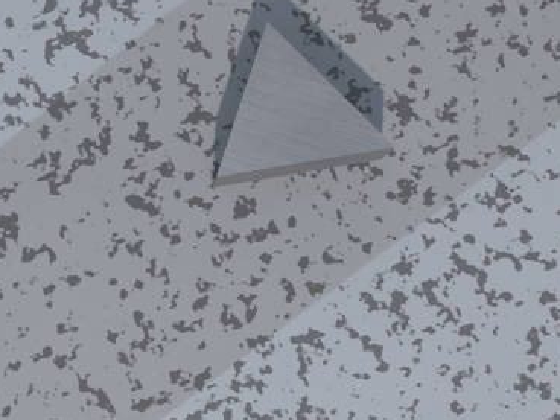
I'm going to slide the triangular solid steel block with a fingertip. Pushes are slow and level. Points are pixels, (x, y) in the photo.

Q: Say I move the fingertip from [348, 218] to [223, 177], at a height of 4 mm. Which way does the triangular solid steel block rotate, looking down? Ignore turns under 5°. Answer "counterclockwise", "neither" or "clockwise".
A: clockwise
